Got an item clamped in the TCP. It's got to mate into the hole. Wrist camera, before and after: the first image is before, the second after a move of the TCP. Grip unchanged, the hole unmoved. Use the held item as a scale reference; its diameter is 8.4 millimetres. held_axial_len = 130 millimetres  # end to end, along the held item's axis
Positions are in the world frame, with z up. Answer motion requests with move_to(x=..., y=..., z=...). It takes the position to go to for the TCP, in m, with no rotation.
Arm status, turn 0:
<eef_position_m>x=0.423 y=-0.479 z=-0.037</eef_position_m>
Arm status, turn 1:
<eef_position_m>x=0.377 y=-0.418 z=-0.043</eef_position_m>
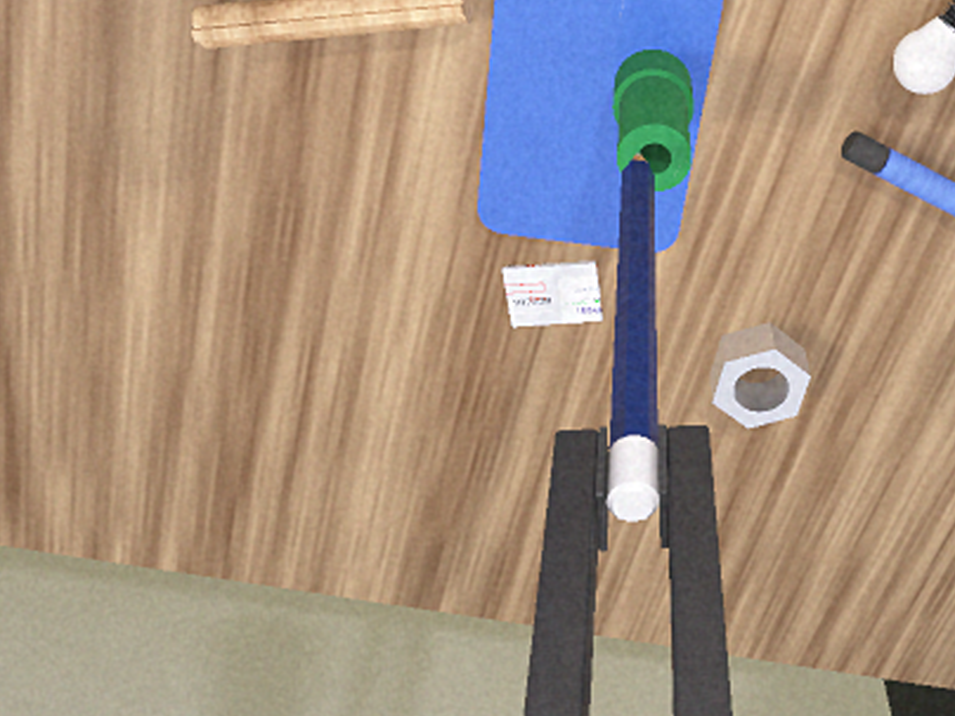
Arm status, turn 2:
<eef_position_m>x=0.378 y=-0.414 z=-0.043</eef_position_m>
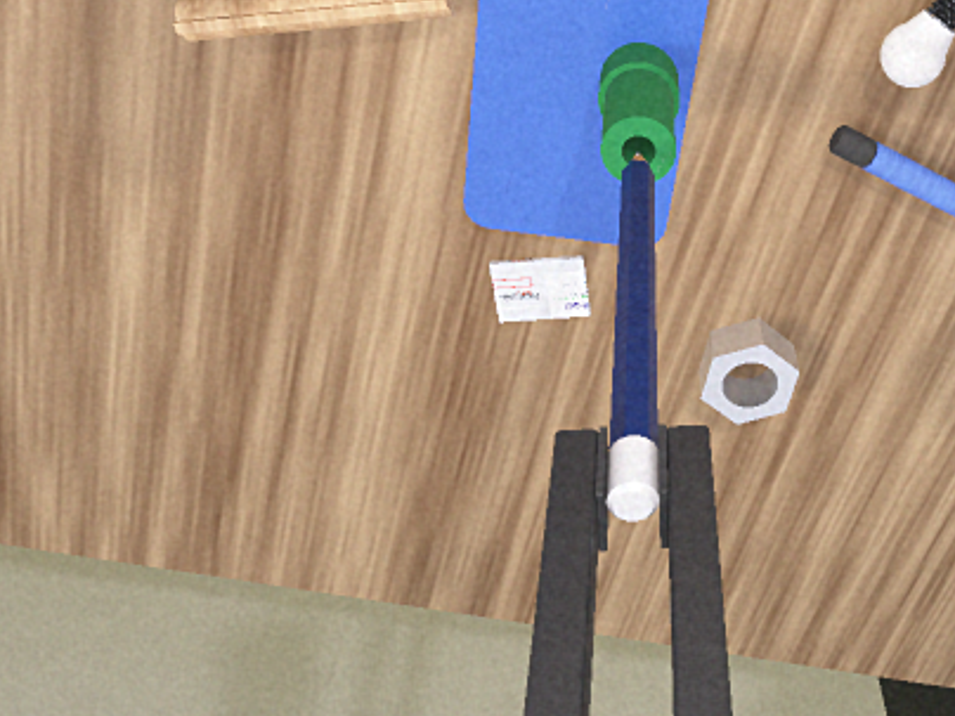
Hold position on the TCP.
move_to(x=0.378, y=-0.414, z=-0.043)
